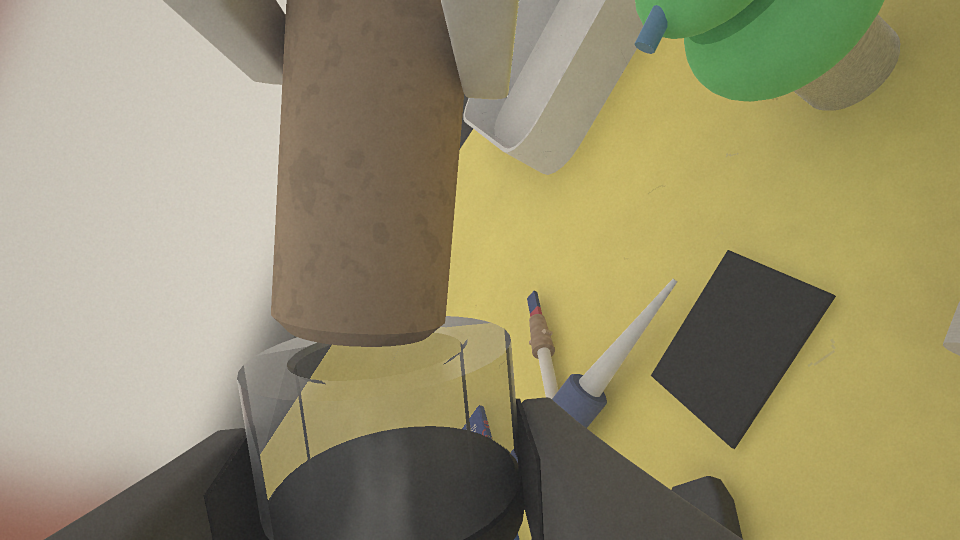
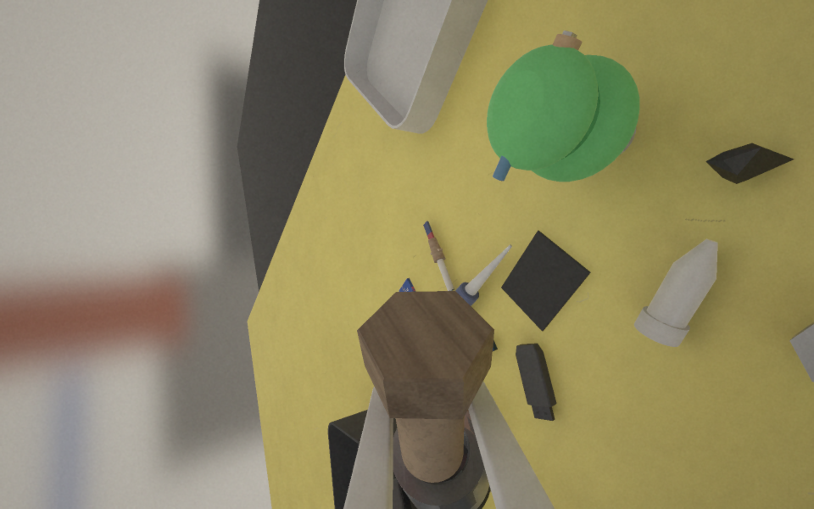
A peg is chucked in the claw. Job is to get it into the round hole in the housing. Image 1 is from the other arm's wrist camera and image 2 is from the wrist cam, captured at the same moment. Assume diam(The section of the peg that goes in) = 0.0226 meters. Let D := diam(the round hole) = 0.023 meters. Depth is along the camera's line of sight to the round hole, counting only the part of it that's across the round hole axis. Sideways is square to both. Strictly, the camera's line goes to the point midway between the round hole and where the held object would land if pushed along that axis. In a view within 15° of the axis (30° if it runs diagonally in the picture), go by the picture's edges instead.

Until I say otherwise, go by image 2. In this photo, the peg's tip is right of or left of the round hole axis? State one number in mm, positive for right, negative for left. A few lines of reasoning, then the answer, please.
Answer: Tip at (432, 450), round hole at (437, 447)
Gap along the axis ≈ 3.5 mm
Pushed straight in, it lands at (433, 454)
Its miss has a component of 6.0 px left
Scale that way ≈ 2.7 px/mm
Offset = 6.0 / 2.7 = 2.2 mm
Answer: -2.2
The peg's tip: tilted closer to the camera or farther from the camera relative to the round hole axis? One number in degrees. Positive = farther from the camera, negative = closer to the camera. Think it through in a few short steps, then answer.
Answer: Tip at (432, 450)
50 mm back along its center line: (426, 361)
If it were straight, that would be at (398, 377)
The difference has a component of 3.8 px farther from the camera
At about 3.05 px/mm, that's 3.8 / 3.05 = 1.2 mm
Its back end leans asin(1.2 / 50) = 1° that way, so its tip points closer to the camera
Answer: -1
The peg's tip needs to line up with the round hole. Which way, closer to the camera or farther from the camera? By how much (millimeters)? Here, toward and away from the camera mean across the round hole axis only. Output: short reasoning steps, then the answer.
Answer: Image 2: tip at (432, 450), round hole at (437, 447)
Image 1: tip at (360, 329), round hole at (379, 348)
Let g be the gap along the axis, d the offset away from image 2's camera, and s the offset to the right in image 2
s ≈ -2.2 mm
In image 2 it looks -0.2 mm out along the axis: 0.39 g + 0.92 d + 0.02 s = -0.2
In image 1 it looks 2.9 mm out along the axis: 0.96 g + 0.27 d - 0.01 s = 2.9
Solving: g = 3.5 mm, d = -1.6 mm
Answer: farther, 1.6 mm
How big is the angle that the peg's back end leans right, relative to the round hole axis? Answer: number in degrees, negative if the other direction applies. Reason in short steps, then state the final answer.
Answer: Tip at (432, 450)
50 mm back along its center line: (426, 361)
If it were straight, that would be at (398, 377)
The difference has a component of 32.3 px right
At about 3.57 px/mm, that's 32.3 / 3.57 = 9.0 mm
Its back end leans asin(9.0 / 50) = 10° that way, so its tip points left
Answer: 10
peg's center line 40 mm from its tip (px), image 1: (380, 20)
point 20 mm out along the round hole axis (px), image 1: (362, 204)
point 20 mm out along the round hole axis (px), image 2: (426, 423)
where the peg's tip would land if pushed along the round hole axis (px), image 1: (363, 354)
